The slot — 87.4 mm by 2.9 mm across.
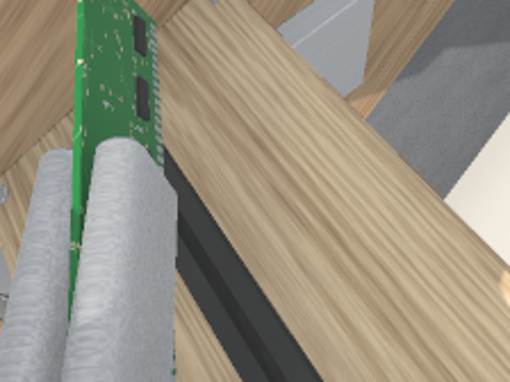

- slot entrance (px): (211, 273)
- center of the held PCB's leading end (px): (163, 220)
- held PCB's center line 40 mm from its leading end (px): (77, 190)
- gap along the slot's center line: 9.6 mm
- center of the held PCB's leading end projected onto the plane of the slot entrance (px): (180, 227)
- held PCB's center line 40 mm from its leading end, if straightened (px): (70, 178)
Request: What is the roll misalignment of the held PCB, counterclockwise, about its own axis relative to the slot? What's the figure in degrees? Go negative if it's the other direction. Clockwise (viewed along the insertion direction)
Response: -33
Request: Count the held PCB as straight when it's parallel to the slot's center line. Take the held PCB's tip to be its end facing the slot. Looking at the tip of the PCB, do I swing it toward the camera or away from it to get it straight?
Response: Toward
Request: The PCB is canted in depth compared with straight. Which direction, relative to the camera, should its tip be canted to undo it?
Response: Toward the camera
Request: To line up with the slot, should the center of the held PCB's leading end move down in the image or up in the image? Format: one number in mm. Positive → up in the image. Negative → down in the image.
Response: -5.7
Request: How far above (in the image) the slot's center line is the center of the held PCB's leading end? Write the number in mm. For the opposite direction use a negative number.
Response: 5.7
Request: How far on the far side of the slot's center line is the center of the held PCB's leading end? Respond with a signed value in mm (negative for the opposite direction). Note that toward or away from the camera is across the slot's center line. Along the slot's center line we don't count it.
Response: 9.3
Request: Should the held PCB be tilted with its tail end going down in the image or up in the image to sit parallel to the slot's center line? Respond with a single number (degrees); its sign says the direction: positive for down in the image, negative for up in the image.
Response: -2
